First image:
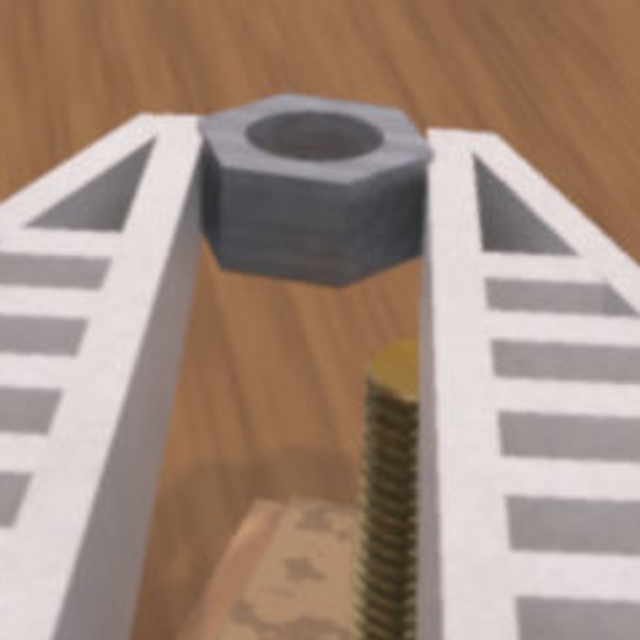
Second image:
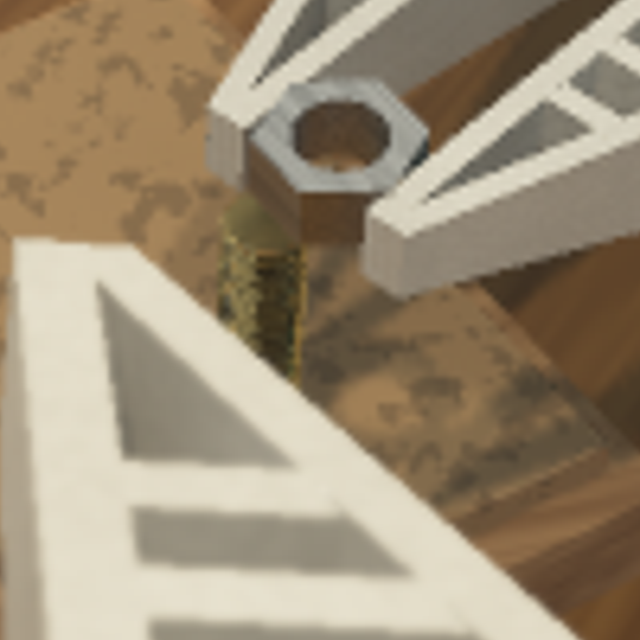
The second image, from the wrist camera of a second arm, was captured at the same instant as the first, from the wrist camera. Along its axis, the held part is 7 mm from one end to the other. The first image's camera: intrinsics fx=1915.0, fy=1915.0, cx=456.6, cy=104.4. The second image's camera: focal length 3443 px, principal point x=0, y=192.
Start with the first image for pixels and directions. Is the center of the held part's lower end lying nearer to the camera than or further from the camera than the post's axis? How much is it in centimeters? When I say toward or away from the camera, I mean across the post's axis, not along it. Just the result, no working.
nearer, 0.02 cm

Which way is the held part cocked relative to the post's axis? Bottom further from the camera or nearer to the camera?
nearer

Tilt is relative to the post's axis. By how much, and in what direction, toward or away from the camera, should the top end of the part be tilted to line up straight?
3° toward the camera

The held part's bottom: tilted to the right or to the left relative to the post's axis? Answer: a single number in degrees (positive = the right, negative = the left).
0

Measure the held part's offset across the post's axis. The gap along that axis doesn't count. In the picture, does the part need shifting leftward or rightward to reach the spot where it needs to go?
It needs shifting rightward.
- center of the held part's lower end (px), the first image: x=310, y=239
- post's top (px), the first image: x=428, y=367
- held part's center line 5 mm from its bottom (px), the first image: x=313, y=163
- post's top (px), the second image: x=265, y=220
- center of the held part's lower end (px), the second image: x=338, y=191
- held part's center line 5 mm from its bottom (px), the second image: x=339, y=150
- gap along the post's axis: 0.87 cm
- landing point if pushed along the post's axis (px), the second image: x=333, y=264
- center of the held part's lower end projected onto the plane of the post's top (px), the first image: x=305, y=362
